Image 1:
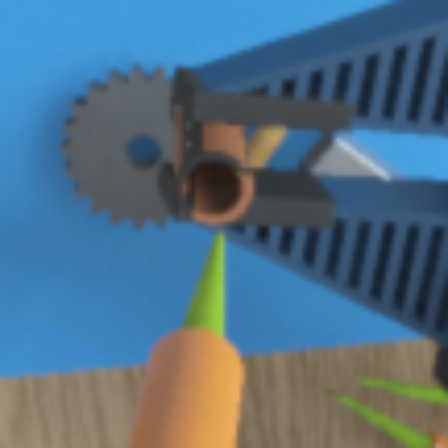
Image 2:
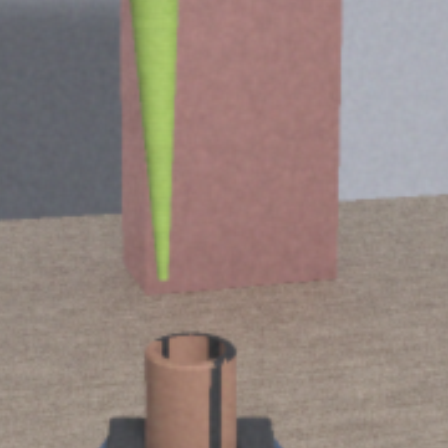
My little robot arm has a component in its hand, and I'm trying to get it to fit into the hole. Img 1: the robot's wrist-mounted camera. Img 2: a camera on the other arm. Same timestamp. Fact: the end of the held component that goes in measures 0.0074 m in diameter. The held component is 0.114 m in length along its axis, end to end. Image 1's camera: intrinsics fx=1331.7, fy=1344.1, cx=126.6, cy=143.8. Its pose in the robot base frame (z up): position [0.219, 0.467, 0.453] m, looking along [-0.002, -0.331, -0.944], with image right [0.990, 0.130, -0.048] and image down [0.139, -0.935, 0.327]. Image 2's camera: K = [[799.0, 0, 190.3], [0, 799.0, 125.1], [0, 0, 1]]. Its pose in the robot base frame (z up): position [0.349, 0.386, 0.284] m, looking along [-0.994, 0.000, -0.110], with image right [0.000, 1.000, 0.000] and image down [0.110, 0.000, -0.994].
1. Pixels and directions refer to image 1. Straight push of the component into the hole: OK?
Not yet. Tilt the component's tail end 5° right, pivoting on its tip. Move the component 4.2 mm towards the camera. Then guide it straight in.
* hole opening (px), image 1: (213, 188)
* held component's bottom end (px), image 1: (219, 236)
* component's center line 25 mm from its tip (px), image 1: (206, 305)
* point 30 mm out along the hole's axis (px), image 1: (215, 260)
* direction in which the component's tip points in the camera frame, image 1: [0.14, -0.34, 0.93]
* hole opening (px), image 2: (190, 348)
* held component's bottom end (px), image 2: (162, 279)
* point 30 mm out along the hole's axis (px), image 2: (190, 147)
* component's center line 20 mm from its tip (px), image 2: (158, 141)
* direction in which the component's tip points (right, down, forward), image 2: [0.03, 1.00, 0.02]
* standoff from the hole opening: 11.0 mm
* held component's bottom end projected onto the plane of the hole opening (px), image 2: (163, 352)
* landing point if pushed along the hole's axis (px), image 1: (218, 211)
